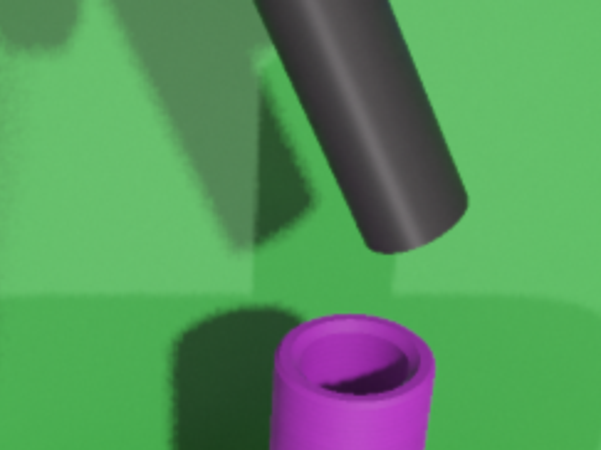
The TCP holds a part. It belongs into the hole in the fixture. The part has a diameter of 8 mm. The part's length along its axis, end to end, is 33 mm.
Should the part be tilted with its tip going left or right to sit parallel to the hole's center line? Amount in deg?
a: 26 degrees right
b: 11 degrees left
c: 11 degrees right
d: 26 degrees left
d
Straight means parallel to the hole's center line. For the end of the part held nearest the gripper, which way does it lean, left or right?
left
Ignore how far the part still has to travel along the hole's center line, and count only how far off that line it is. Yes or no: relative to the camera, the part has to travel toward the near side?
No
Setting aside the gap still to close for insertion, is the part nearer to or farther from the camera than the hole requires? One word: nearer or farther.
nearer
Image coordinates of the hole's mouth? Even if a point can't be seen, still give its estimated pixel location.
x=355, y=356
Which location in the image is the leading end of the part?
x=415, y=219
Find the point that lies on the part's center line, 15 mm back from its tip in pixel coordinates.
x=336, y=34
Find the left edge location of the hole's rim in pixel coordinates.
x=300, y=351
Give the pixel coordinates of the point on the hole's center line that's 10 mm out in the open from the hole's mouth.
x=366, y=244
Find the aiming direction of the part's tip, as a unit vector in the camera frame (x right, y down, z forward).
[0.44, 0.67, 0.59]
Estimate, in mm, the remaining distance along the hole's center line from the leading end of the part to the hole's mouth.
13.0 mm
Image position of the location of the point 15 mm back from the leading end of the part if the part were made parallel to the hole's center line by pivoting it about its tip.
x=440, y=15
